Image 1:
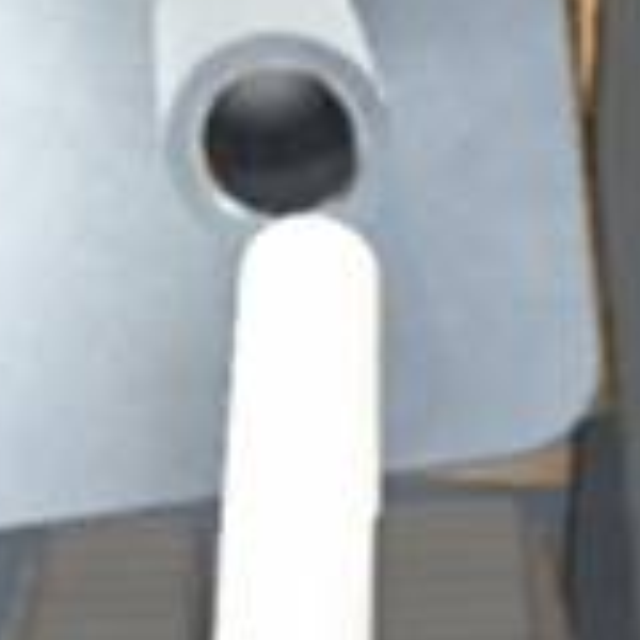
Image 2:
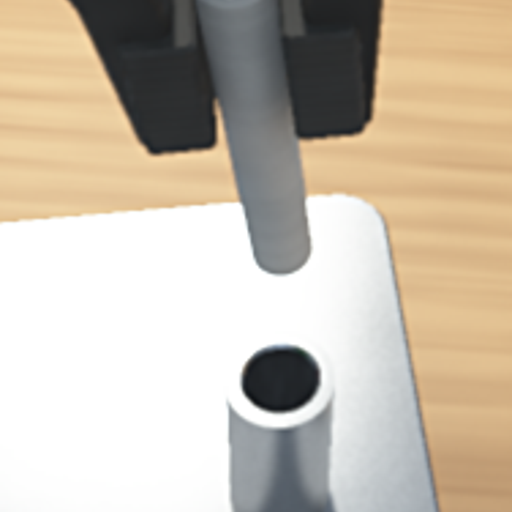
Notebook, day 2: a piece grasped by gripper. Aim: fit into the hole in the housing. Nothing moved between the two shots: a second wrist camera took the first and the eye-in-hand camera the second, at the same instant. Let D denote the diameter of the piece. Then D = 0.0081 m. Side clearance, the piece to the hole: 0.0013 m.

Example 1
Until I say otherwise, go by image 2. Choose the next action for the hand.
Swing the piece's tail end 5.1 degrees right and 9.7 degrees to the far side, pivoting on its tip. Then slide it straight in.
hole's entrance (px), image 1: (279, 144)
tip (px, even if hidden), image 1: (310, 274)
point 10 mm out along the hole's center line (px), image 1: (288, 186)
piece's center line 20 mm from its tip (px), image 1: (304, 446)
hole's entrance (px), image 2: (280, 377)
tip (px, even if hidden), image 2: (282, 252)
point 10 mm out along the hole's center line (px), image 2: (280, 337)
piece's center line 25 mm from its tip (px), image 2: (264, 151)
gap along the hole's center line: 28.8 mm
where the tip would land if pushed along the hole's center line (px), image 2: (281, 377)
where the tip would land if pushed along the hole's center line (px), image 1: (282, 143)
